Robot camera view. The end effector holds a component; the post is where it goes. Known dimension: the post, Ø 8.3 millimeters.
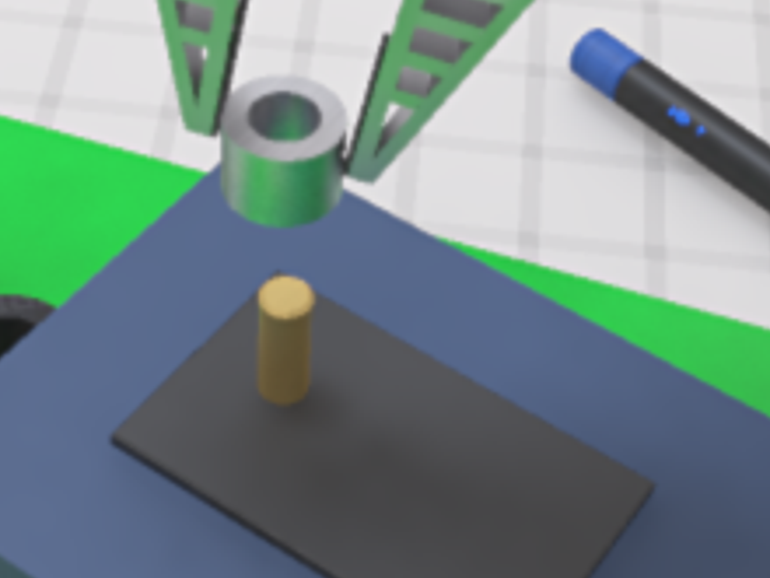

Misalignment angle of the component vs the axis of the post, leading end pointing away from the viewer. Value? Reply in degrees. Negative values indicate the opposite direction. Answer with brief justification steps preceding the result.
Leading end at [282, 185]
10 mm back along its center line: [284, 130]
If it were straight, that would be at [283, 130]
The difference has a component of 0.7 px away from the viewer
At about 5.29 px/mm, that's 0.7 / 5.29 = 0.1 mm
Its upper end leans asin(0.1 / 10) = 1° that way, so its leading end points toward the viewer
Final answer: -1
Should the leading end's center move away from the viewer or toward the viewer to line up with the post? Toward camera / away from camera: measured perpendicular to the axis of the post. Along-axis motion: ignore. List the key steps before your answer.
Leading end at [282, 185], post at [286, 293]
Gap along the axis ≈ 28.3 mm
Pushed straight on, it lands at [277, 321]
Its miss has a component of 28.3 px toward the viewer
Scale that way ≈ 5.06 px/mm
Offset = 28.3 / 5.06 = 5.6 mm
Final answer: Away
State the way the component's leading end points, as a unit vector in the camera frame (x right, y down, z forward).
[-0.06, 0.63, 0.78]
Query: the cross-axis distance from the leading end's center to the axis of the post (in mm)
5.7 mm
